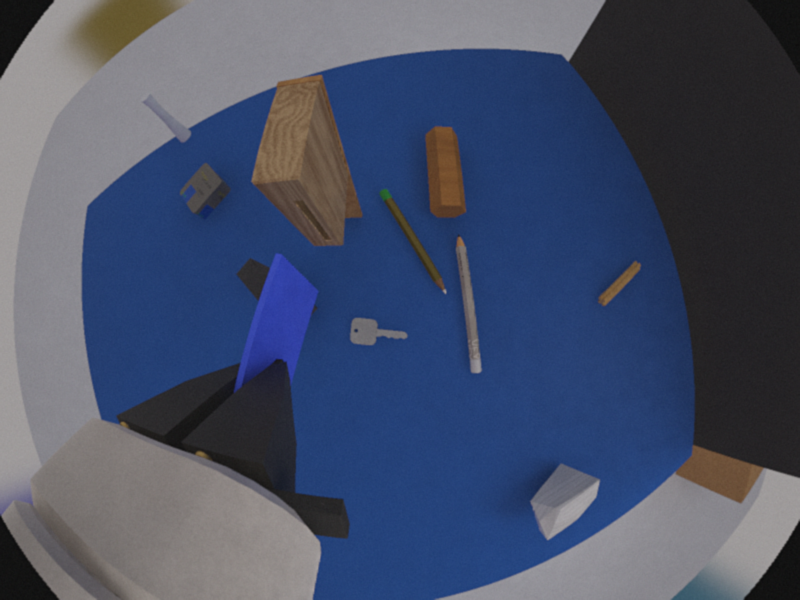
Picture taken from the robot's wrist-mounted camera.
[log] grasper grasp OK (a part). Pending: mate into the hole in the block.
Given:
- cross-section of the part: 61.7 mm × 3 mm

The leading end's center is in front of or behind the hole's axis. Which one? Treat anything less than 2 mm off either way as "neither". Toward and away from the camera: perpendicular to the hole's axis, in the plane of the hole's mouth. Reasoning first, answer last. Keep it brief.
Leading end at (301, 275), hole at (315, 224)
Gap along the axis ≈ 30.7 mm
Pushed straight in, it lands at (305, 219)
Its miss has a component of 3.5 px toward the viewer
Scale that way ≈ 0.63 px/mm
Offset = 3.5 / 0.63 = 5.6 mm
Final answer: in front
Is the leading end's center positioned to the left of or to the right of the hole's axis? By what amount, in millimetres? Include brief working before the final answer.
Leading end at (301, 275), hole at (315, 224)
Gap along the axis ≈ 30.7 mm
Pushed straight in, it lands at (305, 219)
Its miss has a component of 10.8 px to the left
Scale that way ≈ 1.78 px/mm
Offset = 10.8 / 1.78 = 6.1 mm
Final answer: left, 6.1 mm
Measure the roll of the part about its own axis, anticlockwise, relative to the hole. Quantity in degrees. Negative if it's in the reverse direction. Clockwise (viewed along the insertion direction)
0
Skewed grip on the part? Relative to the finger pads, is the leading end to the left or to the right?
right
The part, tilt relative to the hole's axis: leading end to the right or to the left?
right
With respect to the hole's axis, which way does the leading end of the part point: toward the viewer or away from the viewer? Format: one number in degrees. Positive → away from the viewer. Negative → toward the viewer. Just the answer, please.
2
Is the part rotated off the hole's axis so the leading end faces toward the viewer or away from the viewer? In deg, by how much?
away, 2°
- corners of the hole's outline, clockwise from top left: (293, 201), (302, 200), (331, 240), (325, 240)
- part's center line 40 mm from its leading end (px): (277, 349)
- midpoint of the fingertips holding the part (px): (271, 368)
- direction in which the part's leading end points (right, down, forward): [0.25, -0.94, 0.22]
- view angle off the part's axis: 79°
